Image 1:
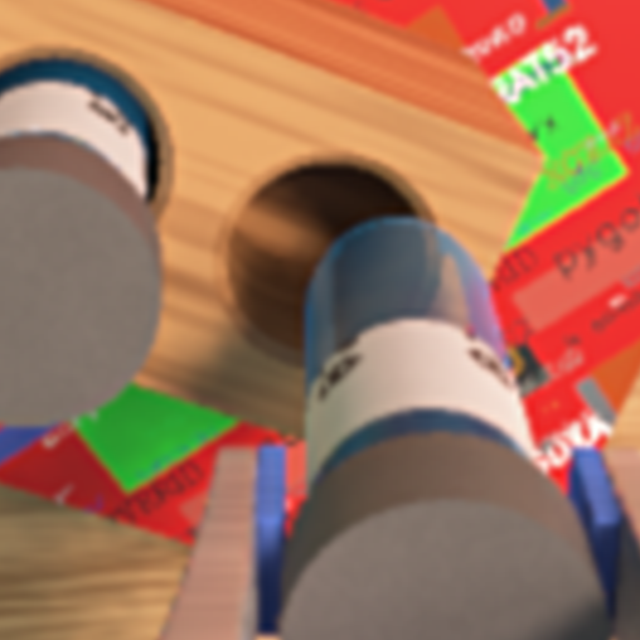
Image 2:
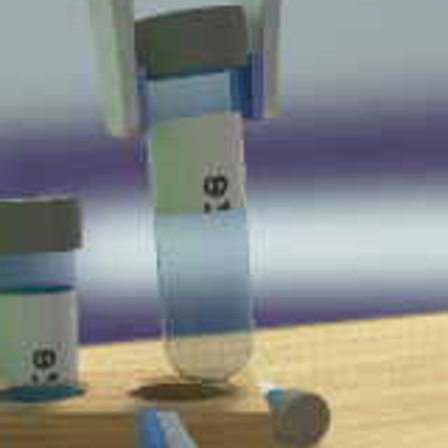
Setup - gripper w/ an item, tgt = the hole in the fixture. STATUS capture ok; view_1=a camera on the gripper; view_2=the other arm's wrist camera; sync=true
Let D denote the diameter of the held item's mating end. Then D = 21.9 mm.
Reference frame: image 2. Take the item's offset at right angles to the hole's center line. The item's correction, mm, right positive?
-8.1 mm
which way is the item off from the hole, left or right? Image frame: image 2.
right
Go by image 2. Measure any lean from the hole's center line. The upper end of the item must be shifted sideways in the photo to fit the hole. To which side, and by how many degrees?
Right, 3°
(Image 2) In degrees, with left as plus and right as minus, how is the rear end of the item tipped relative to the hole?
+3°
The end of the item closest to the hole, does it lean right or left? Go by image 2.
It leans right.
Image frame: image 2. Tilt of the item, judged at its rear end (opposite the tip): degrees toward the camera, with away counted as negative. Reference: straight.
2°
